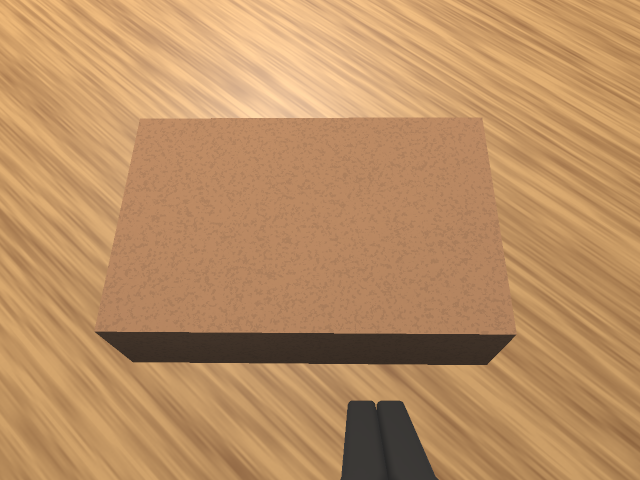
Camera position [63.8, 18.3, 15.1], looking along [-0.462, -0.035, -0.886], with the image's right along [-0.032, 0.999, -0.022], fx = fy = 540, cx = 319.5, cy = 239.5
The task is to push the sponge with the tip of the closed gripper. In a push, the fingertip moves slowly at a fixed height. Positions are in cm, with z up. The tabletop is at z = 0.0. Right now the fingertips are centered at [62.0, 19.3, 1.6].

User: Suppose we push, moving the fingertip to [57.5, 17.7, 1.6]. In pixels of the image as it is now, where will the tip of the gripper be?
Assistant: [316, 261]

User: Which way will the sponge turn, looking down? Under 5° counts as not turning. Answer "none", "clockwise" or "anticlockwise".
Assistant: none
